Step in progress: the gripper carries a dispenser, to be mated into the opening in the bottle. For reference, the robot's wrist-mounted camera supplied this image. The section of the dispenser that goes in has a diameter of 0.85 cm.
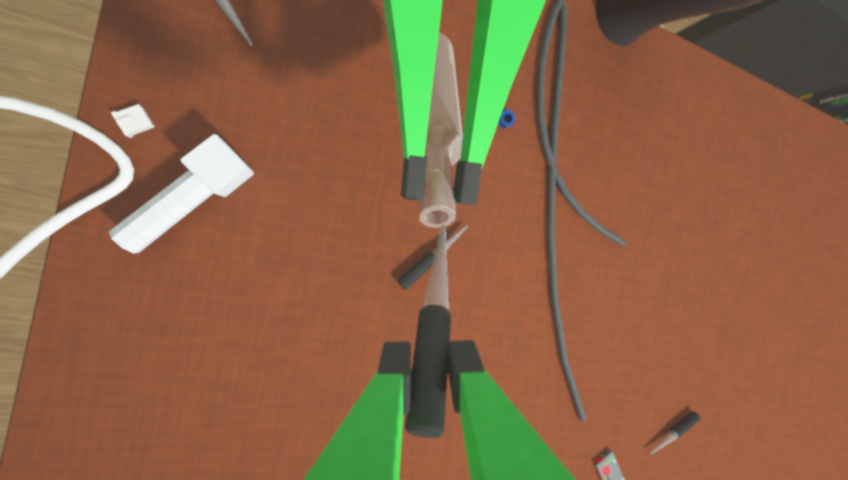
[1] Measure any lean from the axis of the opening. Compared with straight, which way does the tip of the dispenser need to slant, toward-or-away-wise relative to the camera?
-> Toward the camera
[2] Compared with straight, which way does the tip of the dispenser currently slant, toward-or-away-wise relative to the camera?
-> Away from the camera
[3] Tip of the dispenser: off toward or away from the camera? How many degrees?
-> Away, 7°
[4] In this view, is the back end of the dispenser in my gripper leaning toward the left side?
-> Yes
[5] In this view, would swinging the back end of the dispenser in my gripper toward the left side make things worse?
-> Yes
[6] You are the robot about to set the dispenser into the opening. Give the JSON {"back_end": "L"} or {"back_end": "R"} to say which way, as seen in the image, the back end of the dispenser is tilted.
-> {"back_end": "L"}
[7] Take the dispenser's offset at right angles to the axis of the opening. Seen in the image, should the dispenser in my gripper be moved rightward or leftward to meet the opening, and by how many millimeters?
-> Leftward, 2 mm
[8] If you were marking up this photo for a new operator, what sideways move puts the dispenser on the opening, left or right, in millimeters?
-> Left, 2 mm
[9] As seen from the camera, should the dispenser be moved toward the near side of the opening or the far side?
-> far
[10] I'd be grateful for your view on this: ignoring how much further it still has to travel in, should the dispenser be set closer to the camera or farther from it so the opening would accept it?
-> farther
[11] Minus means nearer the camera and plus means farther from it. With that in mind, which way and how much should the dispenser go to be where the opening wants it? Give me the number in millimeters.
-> +9 mm
